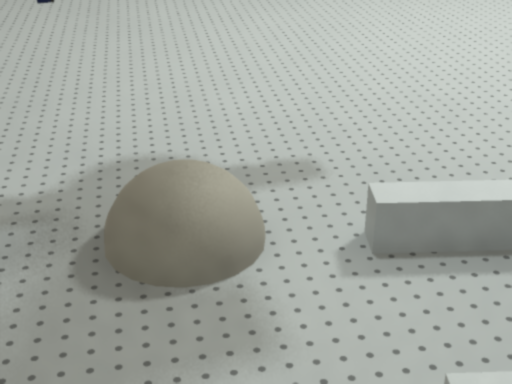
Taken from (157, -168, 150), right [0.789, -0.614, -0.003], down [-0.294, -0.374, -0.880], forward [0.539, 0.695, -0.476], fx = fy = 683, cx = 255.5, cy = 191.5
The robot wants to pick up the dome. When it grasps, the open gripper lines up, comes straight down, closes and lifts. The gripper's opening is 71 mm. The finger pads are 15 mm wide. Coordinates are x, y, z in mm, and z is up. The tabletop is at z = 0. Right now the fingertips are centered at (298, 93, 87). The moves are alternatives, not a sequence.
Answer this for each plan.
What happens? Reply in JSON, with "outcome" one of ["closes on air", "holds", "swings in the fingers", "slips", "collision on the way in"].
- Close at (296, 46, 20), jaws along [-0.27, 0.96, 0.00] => {"outcome": "slips"}
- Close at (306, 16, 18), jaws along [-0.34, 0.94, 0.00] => {"outcome": "collision on the way in"}
